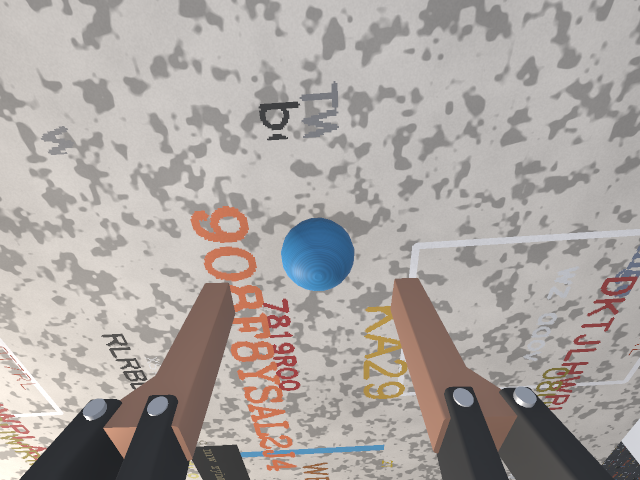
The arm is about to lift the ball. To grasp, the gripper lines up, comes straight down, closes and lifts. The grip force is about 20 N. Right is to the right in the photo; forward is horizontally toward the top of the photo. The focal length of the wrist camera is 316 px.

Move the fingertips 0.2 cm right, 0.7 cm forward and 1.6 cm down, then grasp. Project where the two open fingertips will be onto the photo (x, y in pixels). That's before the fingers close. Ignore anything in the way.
(243, 261) and (391, 258)

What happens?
It's held firmly, and lifts cleanly.

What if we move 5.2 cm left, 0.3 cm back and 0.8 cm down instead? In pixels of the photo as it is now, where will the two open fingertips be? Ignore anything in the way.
(111, 292) and (262, 288)

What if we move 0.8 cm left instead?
(211, 299) and (371, 295)

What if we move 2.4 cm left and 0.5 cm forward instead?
(167, 290) and (331, 286)

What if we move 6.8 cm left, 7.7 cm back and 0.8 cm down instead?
(128, 399) and (246, 396)

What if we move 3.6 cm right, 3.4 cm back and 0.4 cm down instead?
(322, 347) and (458, 343)

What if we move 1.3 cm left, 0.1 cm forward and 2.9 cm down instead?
(218, 256) and (352, 253)
